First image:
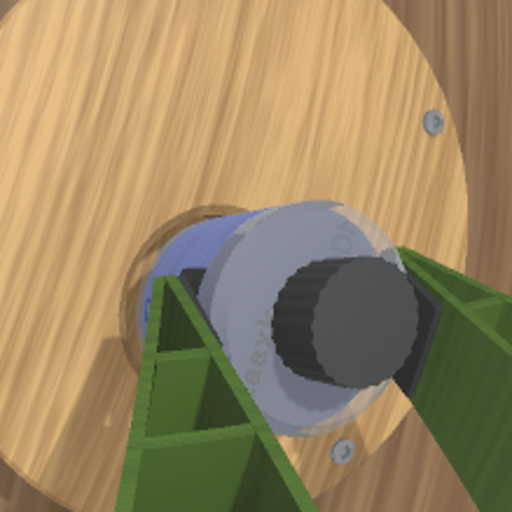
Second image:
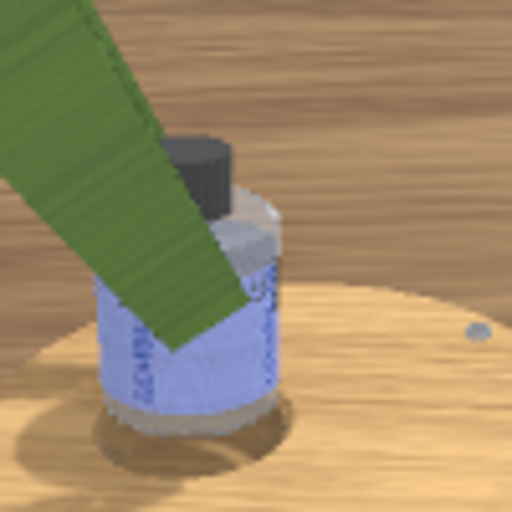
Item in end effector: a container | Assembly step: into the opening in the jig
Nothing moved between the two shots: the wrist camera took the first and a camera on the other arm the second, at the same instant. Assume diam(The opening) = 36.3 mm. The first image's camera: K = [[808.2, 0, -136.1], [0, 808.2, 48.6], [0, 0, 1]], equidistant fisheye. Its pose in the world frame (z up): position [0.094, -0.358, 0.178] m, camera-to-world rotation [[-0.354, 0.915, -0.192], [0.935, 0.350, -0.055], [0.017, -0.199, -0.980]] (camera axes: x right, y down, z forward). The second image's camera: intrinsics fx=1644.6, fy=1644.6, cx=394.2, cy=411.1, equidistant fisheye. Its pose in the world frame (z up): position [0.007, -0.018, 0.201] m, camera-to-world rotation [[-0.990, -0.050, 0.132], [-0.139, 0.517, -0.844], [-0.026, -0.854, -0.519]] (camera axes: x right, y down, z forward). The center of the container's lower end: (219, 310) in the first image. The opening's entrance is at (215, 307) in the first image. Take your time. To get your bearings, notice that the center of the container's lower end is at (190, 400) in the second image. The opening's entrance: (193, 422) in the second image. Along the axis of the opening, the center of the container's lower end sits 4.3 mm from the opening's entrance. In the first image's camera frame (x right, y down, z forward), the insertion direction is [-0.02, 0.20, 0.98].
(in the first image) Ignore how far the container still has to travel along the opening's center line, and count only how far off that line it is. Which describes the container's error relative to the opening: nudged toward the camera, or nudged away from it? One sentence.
It's nudged toward the camera.
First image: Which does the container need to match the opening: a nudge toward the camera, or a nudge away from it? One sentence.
It needs a nudge away from the camera.
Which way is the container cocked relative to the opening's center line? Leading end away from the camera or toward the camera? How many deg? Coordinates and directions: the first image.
away, 4.0 deg
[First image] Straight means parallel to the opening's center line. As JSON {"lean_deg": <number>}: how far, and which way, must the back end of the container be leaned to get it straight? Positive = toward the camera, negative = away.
{"lean_deg": -4.0}
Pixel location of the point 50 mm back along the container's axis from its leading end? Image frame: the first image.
(359, 322)
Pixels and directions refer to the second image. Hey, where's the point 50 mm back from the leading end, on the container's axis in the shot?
(184, 159)
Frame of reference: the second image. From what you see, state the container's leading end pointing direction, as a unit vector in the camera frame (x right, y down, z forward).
[-0.03, 0.89, 0.46]
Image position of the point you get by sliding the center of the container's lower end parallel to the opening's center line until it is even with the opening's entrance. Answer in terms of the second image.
(192, 419)
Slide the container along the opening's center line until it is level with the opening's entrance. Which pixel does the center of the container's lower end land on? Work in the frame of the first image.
(209, 308)
